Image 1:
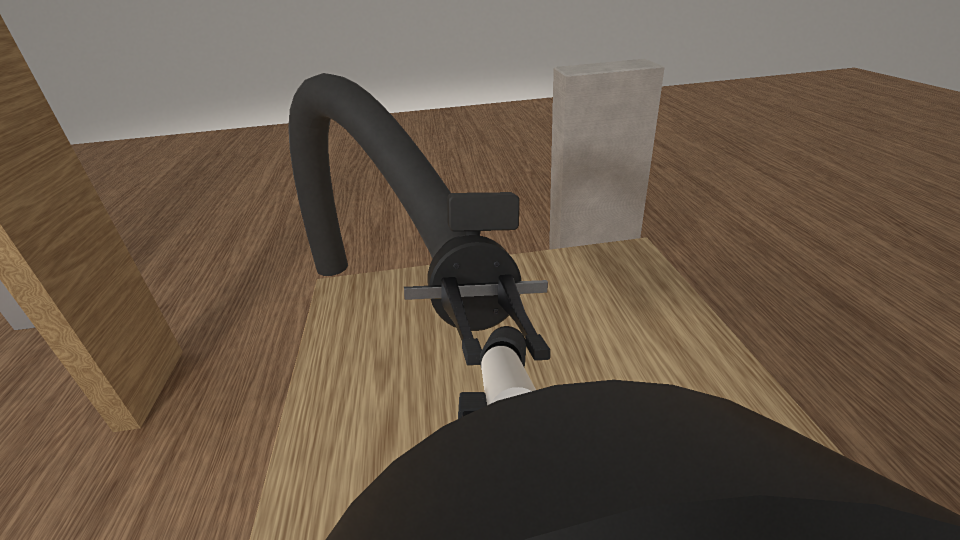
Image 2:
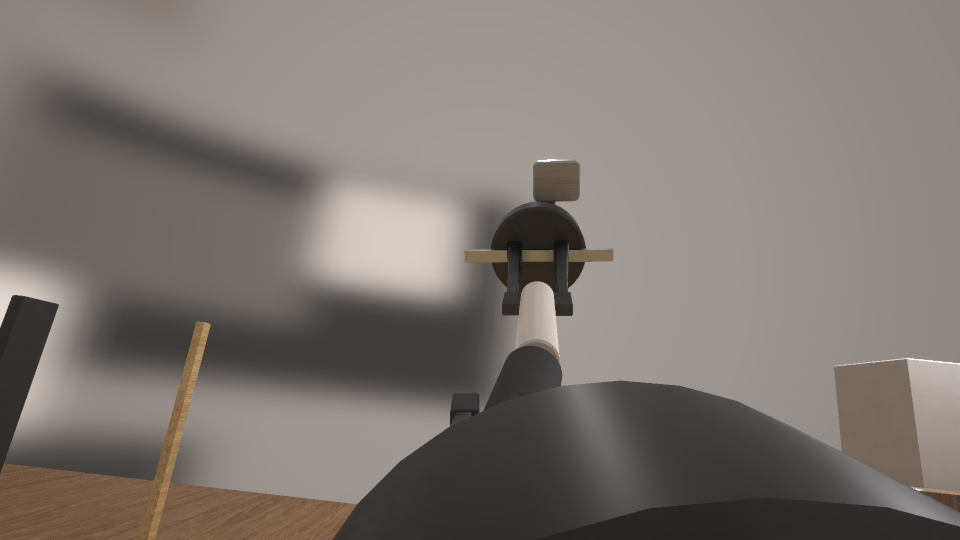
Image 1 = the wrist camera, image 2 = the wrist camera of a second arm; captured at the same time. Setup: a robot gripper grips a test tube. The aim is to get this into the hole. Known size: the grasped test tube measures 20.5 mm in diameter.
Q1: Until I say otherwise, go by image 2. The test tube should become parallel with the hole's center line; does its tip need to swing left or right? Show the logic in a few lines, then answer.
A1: Tip at [536, 360]
50 mm back along its center line: [537, 318]
If it were straight, that would be at [549, 319]
The difference has a component of 12.0 px left
At about 1.85 px/mm, that's 12.0 / 1.85 = 6.5 mm
Its rear end leans asin(6.5 / 50) = 7° that way, so its tip points right
So: left

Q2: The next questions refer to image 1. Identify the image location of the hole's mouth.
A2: [502, 360]

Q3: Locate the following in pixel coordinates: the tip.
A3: [500, 364]

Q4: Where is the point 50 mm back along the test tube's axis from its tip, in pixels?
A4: [508, 389]

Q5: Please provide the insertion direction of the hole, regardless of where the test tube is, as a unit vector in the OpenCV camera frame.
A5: [0.11, -0.02, 0.99]

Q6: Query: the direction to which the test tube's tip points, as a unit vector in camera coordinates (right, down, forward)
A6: [-0.02, -0.01, 1.00]

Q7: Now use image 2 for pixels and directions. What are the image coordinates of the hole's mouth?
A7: [532, 372]

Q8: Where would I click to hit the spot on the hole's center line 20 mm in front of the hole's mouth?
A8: [538, 352]

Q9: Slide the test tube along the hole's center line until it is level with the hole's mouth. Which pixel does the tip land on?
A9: [533, 372]

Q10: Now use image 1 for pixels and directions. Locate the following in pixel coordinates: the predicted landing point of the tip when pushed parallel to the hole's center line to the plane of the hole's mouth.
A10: [502, 360]

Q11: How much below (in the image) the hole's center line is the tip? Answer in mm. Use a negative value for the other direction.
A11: 0.1
